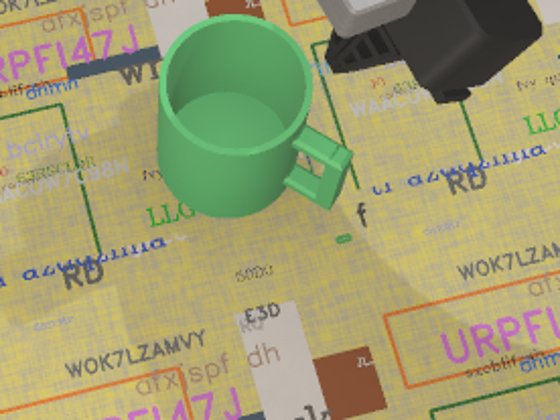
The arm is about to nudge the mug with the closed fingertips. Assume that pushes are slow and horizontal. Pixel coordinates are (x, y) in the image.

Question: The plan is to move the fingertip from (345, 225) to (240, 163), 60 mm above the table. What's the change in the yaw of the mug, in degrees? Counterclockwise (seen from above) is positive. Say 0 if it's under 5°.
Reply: -7
